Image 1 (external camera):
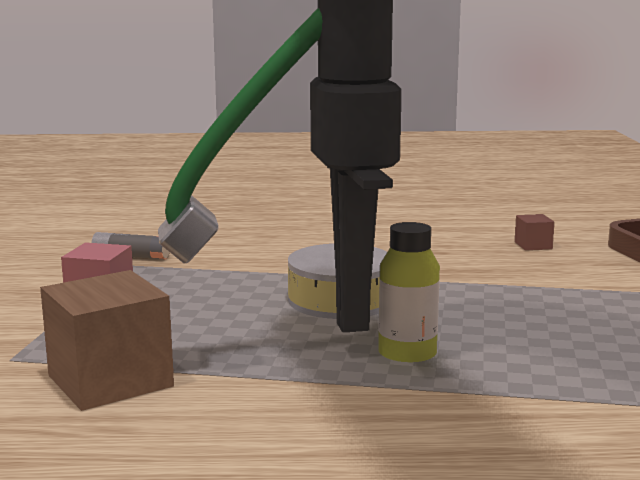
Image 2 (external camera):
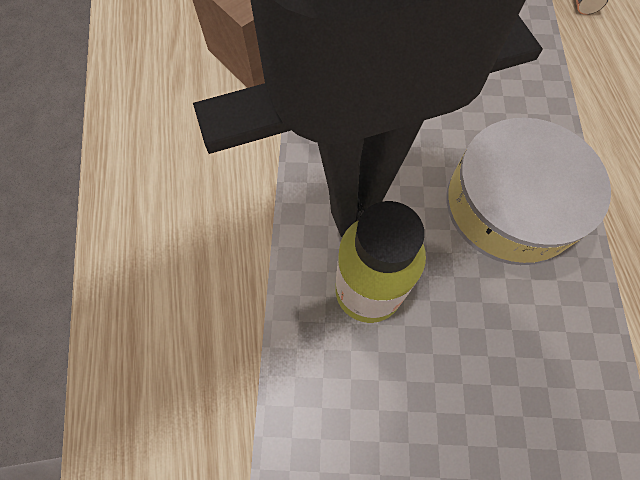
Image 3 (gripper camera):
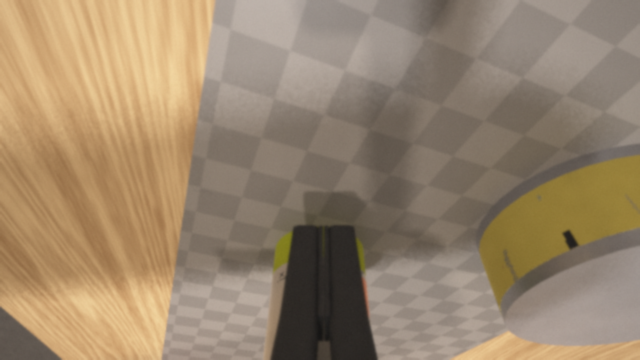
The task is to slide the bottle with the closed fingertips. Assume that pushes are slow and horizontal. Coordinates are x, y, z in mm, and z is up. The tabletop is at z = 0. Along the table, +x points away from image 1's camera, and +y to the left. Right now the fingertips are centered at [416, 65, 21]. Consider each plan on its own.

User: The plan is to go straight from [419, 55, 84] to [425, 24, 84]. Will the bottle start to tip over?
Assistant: Yes.

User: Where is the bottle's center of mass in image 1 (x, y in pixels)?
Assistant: [408, 296]

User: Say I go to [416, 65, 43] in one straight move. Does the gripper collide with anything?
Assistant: No.

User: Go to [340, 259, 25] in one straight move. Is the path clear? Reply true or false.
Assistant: false

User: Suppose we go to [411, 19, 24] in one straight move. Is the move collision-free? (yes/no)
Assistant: no

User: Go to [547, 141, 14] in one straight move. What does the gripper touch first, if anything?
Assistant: The can
